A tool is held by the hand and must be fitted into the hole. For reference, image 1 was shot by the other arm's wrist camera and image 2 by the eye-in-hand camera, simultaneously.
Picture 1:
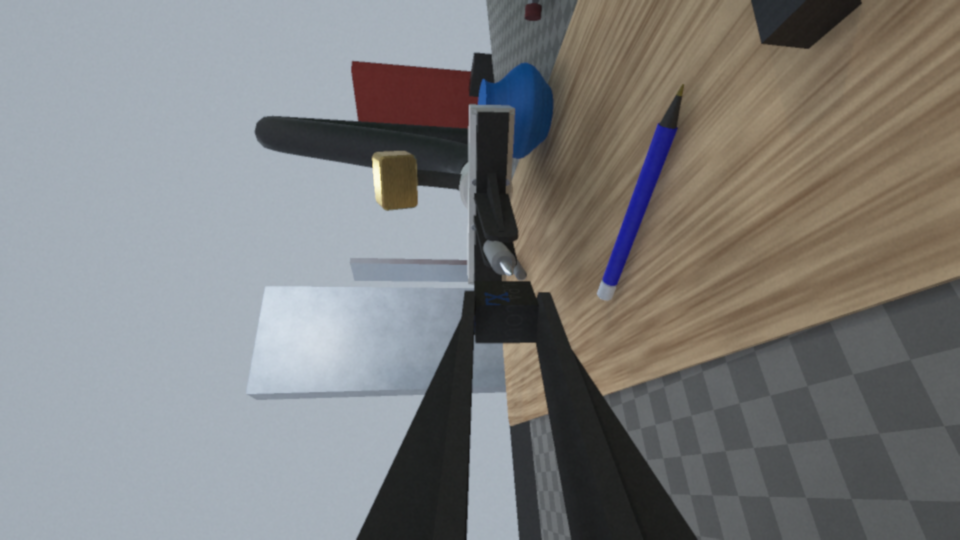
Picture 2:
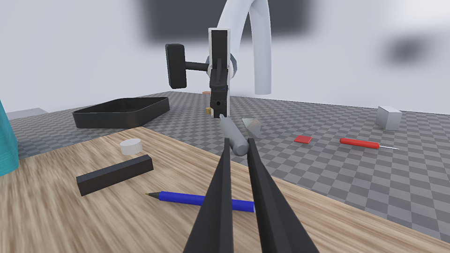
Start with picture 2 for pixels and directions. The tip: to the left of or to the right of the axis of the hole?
Right
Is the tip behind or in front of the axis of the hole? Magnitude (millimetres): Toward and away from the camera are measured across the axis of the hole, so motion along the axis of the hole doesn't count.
3.2 mm behind
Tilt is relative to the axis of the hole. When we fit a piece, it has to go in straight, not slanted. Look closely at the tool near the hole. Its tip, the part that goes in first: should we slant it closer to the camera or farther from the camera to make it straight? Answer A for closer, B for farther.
A
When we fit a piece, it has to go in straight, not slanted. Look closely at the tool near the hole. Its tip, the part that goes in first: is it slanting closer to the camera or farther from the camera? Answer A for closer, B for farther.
B
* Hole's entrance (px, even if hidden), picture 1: (510,296)
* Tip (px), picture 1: (511,274)
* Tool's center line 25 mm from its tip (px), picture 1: (503,262)
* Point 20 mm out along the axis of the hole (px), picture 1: (504,272)
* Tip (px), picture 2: (220,114)
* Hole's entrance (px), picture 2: (218,103)
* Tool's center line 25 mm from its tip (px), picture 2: (226,123)
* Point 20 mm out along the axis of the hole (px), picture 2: (217,109)
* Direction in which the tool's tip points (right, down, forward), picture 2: [-0.21, -0.37, 0.90]
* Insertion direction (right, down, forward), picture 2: [0.00, -0.40, 0.92]
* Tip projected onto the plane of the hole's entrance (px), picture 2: (220,106)
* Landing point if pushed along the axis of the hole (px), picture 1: (519,302)
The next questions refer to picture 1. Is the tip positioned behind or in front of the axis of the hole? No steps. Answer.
Behind
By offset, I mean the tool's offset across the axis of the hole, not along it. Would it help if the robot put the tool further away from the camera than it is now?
No
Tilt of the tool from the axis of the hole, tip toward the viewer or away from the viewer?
Toward
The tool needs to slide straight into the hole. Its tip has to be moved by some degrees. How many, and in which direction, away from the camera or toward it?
11.8 degrees, away from the camera.
